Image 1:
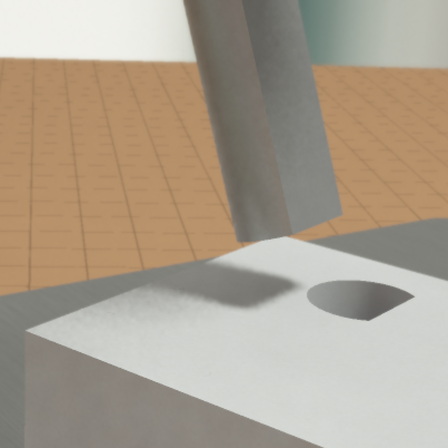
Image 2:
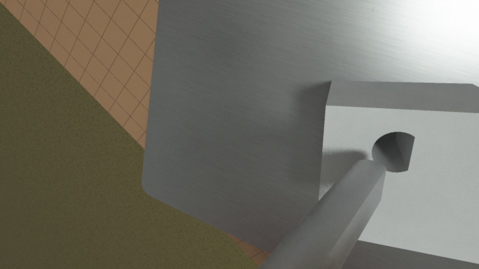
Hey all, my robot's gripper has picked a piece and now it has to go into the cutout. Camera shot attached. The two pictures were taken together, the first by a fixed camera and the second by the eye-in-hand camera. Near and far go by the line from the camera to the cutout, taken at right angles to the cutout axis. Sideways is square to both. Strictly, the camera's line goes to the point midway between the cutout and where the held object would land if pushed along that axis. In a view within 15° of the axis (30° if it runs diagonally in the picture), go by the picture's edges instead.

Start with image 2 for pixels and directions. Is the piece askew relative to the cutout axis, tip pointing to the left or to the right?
Right

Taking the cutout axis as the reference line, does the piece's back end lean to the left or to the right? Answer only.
Left

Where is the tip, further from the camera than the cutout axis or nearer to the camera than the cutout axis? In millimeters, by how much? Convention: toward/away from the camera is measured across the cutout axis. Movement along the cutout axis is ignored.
5.5 mm further

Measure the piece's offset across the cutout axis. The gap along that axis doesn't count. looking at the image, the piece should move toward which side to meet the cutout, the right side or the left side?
the right side

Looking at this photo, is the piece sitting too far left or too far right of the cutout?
It's sitting too far left.

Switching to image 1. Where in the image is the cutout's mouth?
(363, 299)

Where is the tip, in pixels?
(291, 228)

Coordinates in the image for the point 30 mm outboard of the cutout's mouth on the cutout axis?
(380, 153)

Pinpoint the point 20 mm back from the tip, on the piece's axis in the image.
(270, 128)

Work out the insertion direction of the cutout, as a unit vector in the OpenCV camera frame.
[-0.04, 0.93, 0.38]

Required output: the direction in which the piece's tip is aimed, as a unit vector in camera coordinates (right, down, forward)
[0.23, 0.96, 0.16]

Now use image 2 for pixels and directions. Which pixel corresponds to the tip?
(369, 180)

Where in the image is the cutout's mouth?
(396, 152)

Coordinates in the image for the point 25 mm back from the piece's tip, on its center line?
(351, 205)

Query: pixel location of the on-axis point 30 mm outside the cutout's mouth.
(407, 182)

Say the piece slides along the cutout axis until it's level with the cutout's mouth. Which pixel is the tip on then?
(367, 166)

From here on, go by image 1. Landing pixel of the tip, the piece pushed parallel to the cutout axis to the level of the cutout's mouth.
(285, 296)
